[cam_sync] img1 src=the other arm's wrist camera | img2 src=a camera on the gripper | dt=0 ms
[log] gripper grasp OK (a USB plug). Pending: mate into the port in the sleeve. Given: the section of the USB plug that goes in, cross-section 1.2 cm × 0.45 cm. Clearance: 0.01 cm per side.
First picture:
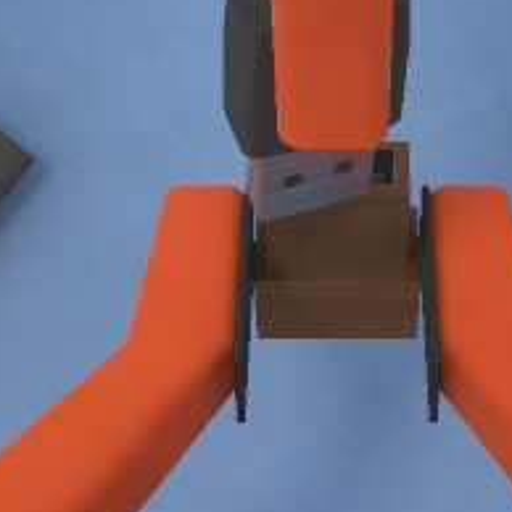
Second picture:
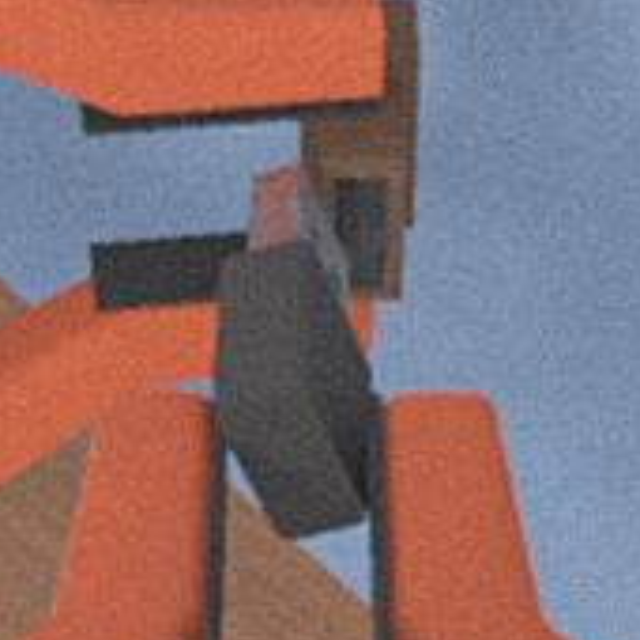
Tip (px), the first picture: (308, 193)
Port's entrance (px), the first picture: (337, 166)
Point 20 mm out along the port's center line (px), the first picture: (337, 30)
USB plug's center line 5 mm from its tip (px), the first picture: (310, 162)
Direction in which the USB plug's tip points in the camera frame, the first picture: [-0.05, 0.66, 0.75]
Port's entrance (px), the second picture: (360, 235)
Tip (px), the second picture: (301, 219)
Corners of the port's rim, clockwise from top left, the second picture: (334, 177), (389, 177), (385, 290), (332, 290)
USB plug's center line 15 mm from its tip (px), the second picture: (296, 340)
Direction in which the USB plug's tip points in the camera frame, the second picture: [0.01, -0.68, 0.73]
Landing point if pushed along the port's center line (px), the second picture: (301, 207)
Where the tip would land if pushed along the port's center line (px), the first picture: (308, 204)
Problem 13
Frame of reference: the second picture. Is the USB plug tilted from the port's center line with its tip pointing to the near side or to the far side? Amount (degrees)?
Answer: 3 degrees to the near side
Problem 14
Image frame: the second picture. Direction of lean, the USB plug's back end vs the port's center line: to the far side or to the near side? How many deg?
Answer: 3 degrees to the far side
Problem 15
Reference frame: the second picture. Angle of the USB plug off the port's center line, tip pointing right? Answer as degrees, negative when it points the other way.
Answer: +1
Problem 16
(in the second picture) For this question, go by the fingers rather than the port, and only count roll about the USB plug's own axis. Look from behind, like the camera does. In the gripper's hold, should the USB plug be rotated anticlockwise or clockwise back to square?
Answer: It should be rotated clockwise by 21 degrees.
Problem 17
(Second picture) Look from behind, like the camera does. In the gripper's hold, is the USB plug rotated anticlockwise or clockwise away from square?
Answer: It's rotated anticlockwise by 21 degrees.
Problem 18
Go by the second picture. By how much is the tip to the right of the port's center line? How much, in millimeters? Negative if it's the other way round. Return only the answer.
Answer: -5.1
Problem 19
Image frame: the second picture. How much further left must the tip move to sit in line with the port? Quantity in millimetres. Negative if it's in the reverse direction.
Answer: -5.1
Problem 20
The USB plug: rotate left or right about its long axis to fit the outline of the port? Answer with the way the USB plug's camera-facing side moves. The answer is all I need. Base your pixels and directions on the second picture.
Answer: Right
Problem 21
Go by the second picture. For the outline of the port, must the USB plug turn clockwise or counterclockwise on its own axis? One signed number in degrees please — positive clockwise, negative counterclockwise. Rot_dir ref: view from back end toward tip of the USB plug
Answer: +21
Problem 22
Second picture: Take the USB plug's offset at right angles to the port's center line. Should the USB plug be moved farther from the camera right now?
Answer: Yes
